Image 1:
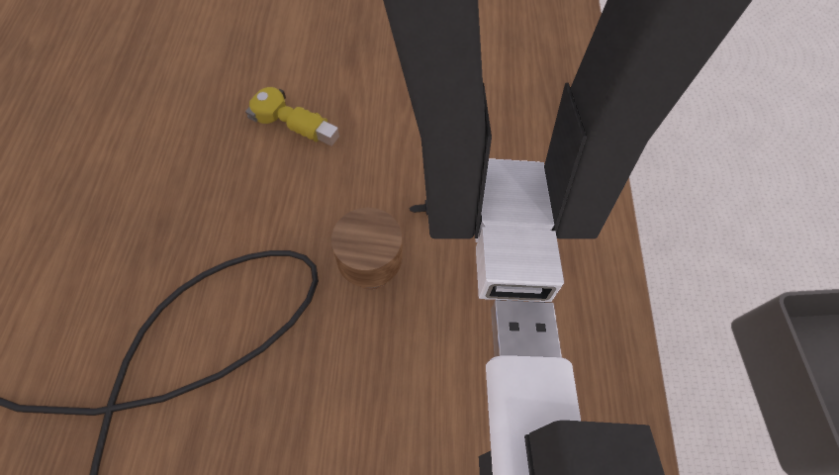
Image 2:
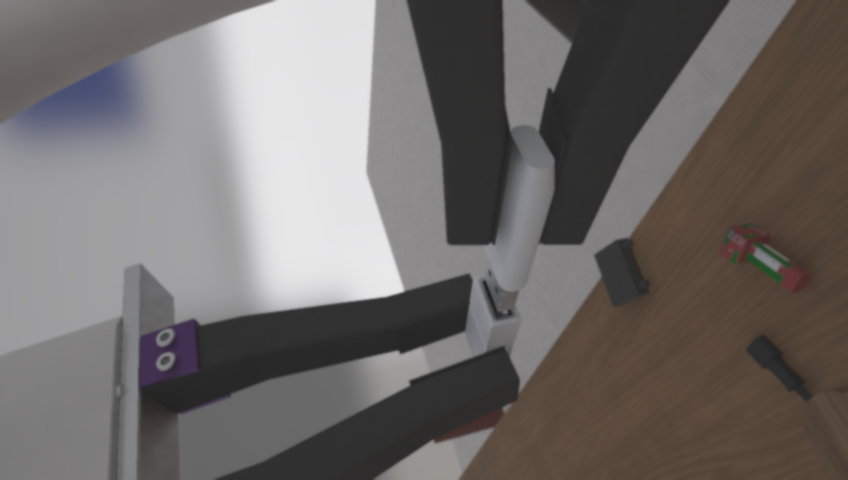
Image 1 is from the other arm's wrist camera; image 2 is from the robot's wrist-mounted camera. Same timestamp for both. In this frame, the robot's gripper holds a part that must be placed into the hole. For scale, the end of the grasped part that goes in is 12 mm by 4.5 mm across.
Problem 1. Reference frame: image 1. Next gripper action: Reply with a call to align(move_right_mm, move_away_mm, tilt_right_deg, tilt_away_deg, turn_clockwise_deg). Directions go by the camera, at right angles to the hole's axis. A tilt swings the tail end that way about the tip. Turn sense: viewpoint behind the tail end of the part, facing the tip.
align(0.0, -0.1, 0, 0, 0)
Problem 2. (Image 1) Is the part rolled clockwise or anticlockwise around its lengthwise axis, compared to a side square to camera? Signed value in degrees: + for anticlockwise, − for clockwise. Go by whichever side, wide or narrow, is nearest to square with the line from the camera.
-17
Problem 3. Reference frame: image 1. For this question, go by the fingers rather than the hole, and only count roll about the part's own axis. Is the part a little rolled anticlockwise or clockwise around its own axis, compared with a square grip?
Anticlockwise
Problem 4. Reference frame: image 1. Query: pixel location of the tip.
(521, 305)
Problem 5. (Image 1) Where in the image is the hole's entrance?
(520, 292)
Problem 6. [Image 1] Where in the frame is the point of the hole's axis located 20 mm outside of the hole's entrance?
(531, 389)
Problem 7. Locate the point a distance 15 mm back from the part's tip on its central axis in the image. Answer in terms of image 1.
(529, 378)
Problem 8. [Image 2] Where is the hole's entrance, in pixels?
(497, 297)
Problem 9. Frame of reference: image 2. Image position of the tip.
(498, 291)
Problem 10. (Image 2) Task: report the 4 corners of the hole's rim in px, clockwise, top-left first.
(481, 281), (497, 277), (513, 315), (496, 318)
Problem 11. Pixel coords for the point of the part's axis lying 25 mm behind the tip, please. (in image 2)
(512, 232)
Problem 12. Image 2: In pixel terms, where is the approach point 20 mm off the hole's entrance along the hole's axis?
(507, 253)
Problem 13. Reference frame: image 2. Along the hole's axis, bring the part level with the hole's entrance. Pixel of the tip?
(497, 297)
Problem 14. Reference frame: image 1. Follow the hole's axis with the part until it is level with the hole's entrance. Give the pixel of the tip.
(520, 292)
